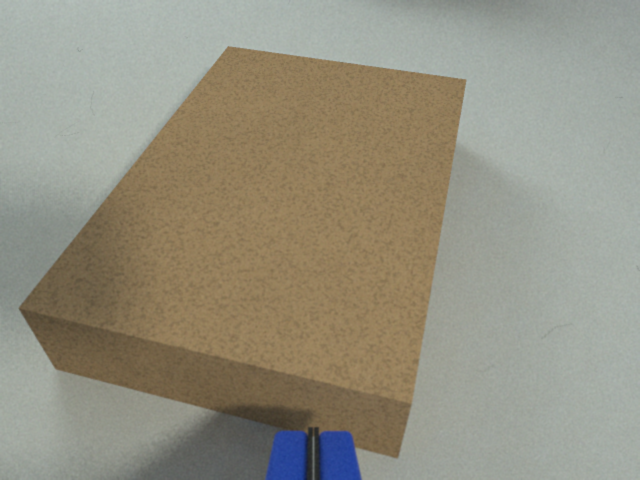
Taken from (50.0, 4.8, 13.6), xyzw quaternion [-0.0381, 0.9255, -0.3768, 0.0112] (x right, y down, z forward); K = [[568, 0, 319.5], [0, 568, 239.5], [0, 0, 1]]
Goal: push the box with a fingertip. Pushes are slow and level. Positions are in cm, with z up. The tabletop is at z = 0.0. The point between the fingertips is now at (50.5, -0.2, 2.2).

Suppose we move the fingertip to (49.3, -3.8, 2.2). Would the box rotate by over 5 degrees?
Yes.

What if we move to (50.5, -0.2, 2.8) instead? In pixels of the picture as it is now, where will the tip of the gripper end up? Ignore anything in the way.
(313, 437)

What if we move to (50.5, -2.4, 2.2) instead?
(321, 358)

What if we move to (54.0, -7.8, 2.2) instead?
(220, 196)
